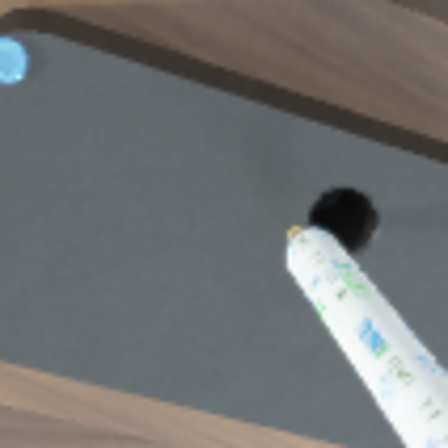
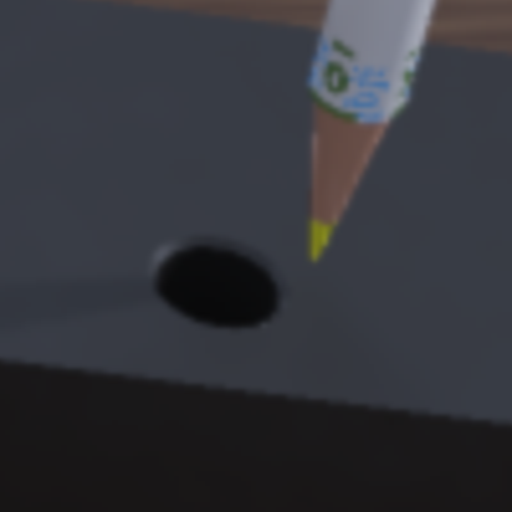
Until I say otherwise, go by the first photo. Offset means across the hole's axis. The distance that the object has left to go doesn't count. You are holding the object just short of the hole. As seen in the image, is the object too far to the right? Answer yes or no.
No
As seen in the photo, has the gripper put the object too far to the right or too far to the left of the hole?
It has put it too far to the left.
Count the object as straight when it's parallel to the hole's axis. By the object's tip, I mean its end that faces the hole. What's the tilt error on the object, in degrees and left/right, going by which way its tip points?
2° left
